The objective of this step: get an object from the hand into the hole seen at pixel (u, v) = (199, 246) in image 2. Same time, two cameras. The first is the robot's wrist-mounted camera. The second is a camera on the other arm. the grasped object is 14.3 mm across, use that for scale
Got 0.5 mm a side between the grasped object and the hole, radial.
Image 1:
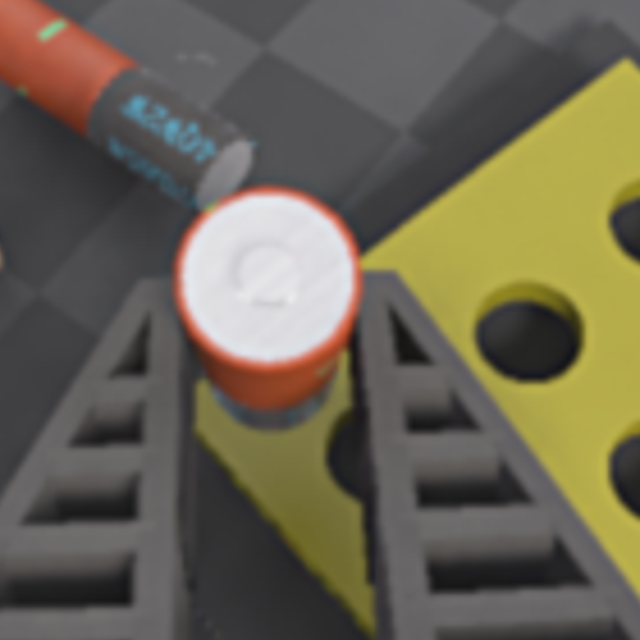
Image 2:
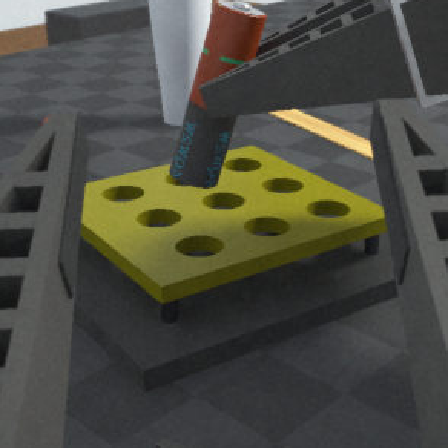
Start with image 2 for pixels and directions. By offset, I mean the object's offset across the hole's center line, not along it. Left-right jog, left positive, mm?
-1.6 mm
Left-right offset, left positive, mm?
1.6 mm
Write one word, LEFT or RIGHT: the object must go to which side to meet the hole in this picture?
RIGHT
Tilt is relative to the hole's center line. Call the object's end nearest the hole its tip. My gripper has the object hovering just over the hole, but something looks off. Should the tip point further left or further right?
Further right.
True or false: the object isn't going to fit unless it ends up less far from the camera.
False
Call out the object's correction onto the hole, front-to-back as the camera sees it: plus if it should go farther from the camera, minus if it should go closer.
+12.8 mm
